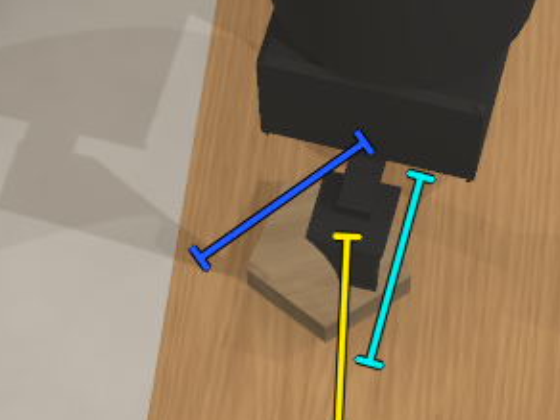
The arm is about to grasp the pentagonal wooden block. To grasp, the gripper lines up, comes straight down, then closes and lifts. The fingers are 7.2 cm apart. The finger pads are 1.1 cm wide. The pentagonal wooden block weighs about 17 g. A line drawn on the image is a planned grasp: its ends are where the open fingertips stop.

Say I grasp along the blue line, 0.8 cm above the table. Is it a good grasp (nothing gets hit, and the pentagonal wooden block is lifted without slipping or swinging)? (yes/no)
no
